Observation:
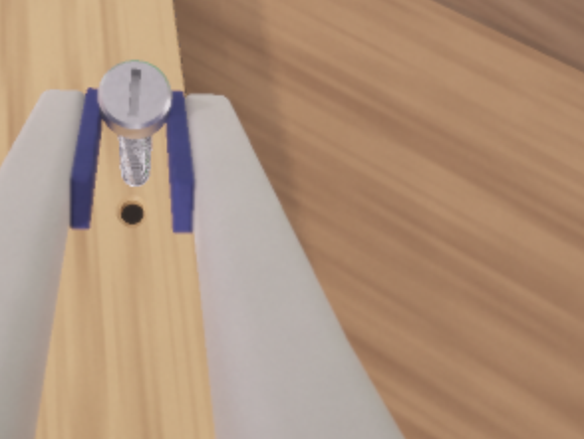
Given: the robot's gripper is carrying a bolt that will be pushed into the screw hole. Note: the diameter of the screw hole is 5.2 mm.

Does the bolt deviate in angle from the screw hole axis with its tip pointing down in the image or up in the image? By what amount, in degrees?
1 deg up
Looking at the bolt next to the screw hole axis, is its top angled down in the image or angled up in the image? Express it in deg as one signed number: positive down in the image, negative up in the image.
1
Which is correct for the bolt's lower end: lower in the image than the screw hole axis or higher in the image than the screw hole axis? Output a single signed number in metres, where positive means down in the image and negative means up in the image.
0.004
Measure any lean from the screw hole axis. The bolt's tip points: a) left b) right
a
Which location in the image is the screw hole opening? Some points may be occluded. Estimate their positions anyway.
[132, 211]
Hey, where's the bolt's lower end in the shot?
[135, 172]
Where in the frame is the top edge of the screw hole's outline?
[132, 199]
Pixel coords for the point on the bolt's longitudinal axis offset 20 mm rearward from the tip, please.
[135, 135]
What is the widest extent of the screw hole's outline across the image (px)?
24
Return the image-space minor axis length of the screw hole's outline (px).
24
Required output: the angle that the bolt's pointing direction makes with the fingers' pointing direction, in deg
41
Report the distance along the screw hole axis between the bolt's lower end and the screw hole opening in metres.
Unclear when looking along the axis: about 0.034 to 0.053 m. A look from the side would settle it.
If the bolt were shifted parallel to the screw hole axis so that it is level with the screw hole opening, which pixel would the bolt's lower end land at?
[144, 231]
